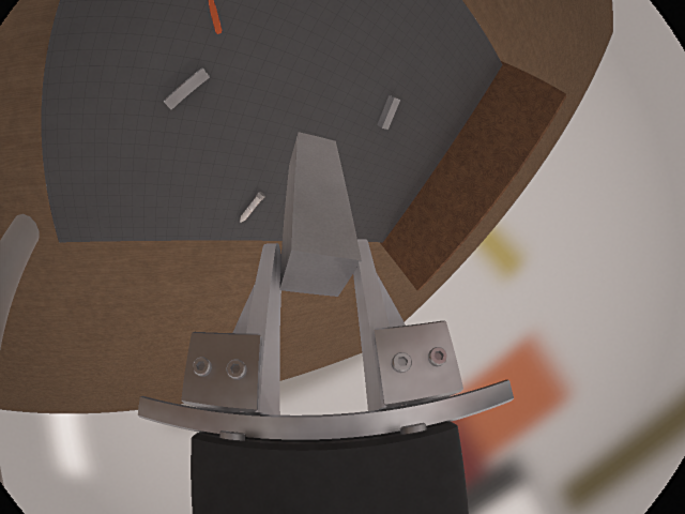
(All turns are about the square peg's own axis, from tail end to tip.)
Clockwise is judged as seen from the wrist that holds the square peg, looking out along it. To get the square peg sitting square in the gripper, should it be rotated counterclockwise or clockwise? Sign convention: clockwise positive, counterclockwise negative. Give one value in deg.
-19
